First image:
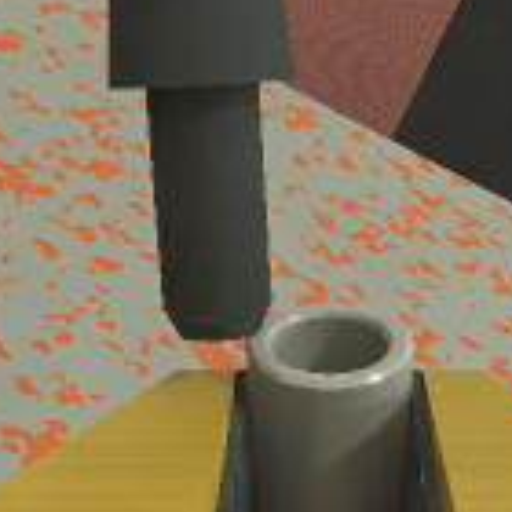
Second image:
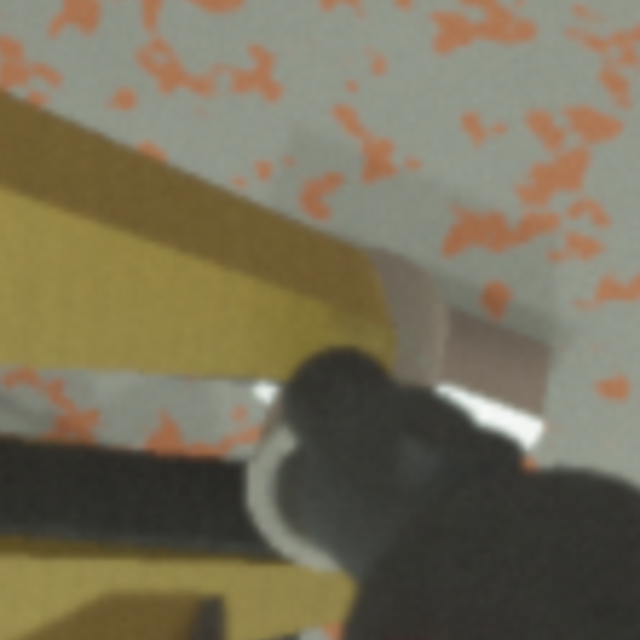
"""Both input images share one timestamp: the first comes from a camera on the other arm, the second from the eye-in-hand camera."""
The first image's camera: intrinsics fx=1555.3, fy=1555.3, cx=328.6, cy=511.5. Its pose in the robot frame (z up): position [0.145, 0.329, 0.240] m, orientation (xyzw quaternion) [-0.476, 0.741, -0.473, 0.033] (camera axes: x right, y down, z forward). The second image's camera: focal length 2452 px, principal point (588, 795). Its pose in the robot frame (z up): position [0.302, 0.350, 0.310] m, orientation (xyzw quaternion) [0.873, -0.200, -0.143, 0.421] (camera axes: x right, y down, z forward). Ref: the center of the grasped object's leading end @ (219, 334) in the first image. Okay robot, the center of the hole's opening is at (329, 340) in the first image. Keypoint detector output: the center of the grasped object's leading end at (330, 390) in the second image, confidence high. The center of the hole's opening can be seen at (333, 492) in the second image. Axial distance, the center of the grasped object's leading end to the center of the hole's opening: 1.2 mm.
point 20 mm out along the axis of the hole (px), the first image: (329, 91)

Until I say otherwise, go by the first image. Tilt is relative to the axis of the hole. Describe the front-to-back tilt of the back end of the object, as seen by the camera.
Leaning away from the camera
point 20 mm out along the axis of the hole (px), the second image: (305, 606)

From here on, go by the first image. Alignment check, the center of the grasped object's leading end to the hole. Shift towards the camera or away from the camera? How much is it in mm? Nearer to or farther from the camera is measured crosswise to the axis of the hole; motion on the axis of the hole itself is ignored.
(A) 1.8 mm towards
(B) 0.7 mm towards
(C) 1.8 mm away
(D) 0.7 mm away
D

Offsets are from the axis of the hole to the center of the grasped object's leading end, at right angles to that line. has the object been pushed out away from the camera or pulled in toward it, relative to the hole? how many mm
pulled in toward the camera, 0.7 mm
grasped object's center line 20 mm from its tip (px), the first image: (200, 63)

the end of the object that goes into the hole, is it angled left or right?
right
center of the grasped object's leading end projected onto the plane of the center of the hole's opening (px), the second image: (332, 385)
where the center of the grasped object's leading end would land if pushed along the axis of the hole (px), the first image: (220, 347)
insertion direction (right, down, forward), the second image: [0.00, -0.49, 0.87]
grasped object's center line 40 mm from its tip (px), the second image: (499, 615)
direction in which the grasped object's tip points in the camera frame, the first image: [0.05, 0.96, 0.29]
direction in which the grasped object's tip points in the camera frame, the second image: [-0.34, -0.47, 0.82]
